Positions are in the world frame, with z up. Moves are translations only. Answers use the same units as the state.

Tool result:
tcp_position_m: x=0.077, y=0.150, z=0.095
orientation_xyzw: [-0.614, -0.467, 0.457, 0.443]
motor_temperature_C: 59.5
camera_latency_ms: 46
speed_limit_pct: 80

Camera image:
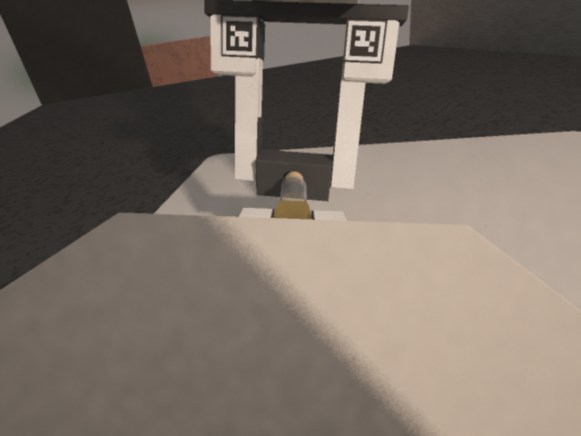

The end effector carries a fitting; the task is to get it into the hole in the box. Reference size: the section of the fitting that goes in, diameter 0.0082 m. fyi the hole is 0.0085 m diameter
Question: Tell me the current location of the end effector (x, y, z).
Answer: x=0.077, y=0.150, z=0.095
